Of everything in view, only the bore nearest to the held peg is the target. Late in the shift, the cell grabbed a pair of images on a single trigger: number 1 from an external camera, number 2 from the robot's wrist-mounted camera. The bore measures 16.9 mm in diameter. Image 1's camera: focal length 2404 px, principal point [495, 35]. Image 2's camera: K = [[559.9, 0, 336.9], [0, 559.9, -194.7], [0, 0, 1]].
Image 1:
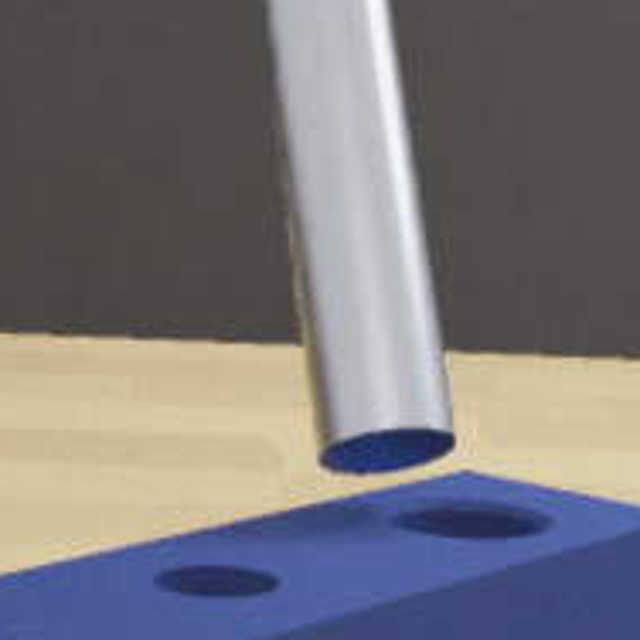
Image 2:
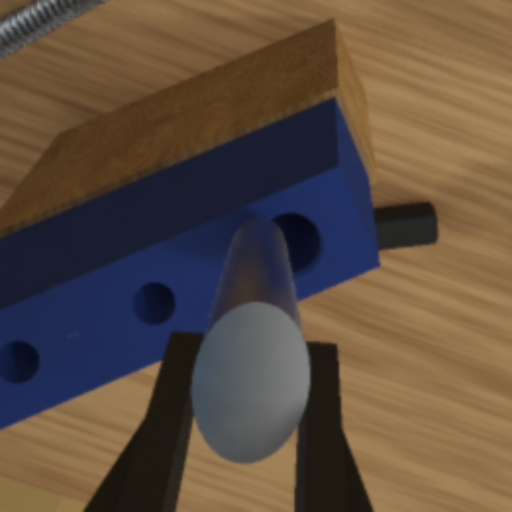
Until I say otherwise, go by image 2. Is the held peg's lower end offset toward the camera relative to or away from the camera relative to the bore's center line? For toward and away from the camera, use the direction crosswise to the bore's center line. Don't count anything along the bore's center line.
toward
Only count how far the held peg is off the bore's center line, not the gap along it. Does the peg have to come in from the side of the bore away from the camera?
No
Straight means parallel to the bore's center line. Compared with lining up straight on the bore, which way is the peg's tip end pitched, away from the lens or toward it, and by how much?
Away from the lens, 31.5°
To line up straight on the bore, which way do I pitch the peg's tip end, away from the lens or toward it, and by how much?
Toward the lens, 31.5°
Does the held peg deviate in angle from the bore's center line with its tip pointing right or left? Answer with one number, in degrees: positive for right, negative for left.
-1.9
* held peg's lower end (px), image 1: [387, 451]
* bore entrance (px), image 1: [465, 518]
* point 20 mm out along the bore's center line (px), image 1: [476, 332]
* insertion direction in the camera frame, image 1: [-0.06, 1.00, 0.02]
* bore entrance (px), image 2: [289, 245]
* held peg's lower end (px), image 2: [257, 253]
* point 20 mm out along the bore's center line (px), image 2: [284, 313]
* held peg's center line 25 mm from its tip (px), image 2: [256, 273]
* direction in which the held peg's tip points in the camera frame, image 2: [-0.11, 0.50, 0.86]
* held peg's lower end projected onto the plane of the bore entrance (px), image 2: [260, 232]
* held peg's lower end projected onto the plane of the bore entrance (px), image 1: [383, 515]
